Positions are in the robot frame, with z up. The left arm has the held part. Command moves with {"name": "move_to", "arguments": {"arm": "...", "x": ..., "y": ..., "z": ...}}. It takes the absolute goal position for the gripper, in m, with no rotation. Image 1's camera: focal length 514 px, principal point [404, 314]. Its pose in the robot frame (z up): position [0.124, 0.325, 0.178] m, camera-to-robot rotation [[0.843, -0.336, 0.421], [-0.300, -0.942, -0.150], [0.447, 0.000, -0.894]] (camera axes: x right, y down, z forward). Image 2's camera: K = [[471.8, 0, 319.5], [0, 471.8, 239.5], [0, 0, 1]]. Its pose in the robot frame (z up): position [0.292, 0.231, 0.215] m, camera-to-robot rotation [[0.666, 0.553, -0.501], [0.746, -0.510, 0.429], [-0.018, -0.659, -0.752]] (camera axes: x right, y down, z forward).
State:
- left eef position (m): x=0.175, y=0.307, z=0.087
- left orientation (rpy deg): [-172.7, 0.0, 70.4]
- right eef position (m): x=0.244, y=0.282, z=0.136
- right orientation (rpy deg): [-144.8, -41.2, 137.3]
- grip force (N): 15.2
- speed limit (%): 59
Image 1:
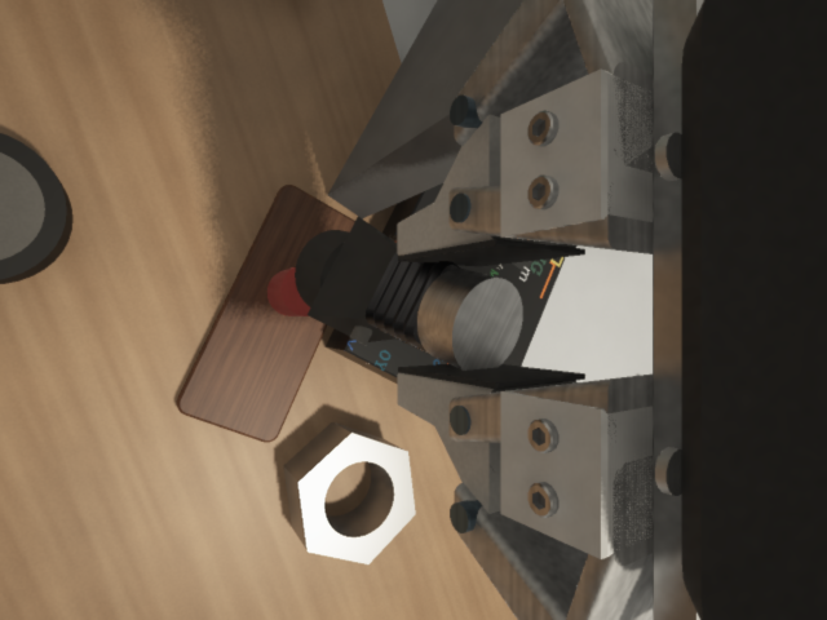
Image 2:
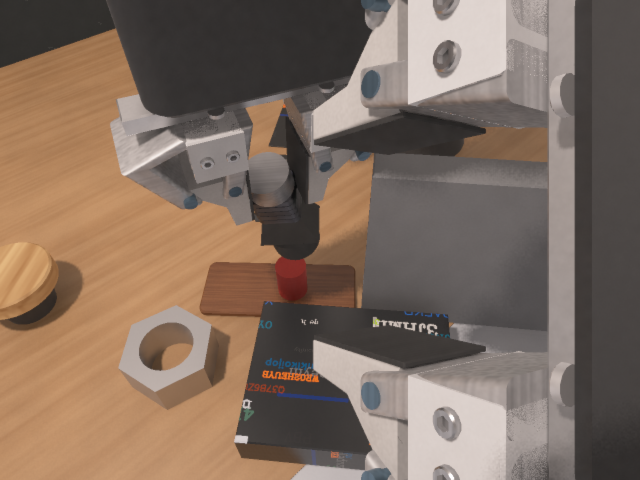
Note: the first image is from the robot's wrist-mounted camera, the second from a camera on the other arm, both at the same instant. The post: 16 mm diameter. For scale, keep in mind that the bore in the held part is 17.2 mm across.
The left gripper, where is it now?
x=0.175, y=0.307, z=0.087

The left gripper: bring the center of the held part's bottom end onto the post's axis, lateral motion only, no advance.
{"name": "move_to", "arguments": {"arm": "left", "x": 0.172, "y": 0.304, "z": 0.087}}
